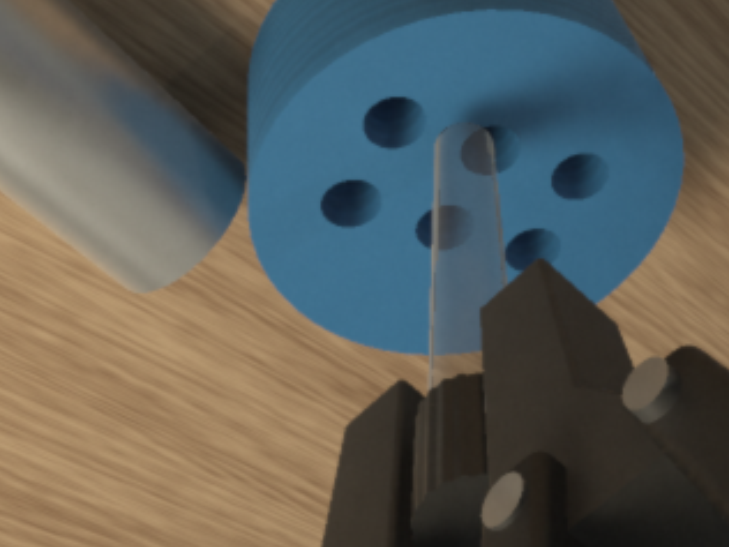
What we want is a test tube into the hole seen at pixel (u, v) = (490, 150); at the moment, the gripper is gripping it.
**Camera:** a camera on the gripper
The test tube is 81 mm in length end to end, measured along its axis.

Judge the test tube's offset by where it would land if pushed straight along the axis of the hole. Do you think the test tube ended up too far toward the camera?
Yes

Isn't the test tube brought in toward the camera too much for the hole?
Yes

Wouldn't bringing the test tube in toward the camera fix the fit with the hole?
No

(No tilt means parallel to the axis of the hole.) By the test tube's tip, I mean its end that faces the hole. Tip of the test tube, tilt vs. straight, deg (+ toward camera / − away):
-15°

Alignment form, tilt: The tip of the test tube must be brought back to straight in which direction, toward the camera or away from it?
The tip must be brought back 15° toward the camera.

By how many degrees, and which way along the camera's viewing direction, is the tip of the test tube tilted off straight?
15° away from the camera

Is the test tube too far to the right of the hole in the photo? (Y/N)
N

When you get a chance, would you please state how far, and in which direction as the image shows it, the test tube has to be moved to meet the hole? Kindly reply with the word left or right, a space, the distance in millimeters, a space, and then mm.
right 4.1 mm

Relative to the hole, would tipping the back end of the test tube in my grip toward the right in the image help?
Yes

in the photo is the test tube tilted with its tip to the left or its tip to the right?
right
